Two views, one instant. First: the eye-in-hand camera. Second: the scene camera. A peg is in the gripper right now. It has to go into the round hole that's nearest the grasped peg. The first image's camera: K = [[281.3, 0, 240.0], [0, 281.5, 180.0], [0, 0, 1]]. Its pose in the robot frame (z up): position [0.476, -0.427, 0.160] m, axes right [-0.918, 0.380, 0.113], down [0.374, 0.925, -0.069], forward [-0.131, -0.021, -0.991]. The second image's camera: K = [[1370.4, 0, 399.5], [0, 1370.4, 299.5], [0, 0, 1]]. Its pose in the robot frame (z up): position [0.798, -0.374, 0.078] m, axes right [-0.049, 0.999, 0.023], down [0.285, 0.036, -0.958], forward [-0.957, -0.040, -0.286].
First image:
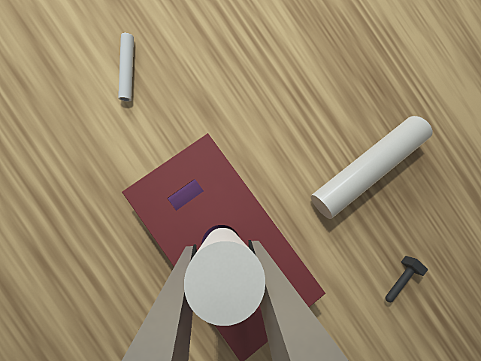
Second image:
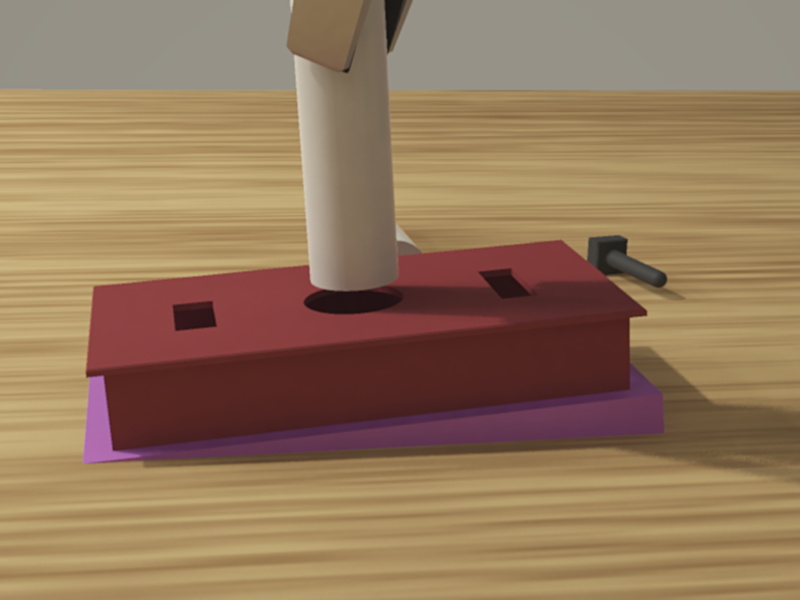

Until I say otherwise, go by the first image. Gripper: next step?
It's lined up and straight, so slide it straight in.
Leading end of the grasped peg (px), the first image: (222, 245)
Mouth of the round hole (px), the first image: (221, 244)
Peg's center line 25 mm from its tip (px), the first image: (222, 250)
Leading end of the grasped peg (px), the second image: (354, 277)
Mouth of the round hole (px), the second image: (353, 298)
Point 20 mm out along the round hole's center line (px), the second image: (348, 219)
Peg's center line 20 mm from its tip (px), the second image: (349, 197)
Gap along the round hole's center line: 5 mm
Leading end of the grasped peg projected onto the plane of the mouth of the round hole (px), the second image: (355, 297)
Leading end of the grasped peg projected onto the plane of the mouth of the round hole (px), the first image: (222, 244)

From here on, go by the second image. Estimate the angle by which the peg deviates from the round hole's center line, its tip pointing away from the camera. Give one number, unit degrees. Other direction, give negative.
0

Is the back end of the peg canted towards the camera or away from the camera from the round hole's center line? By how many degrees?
0°
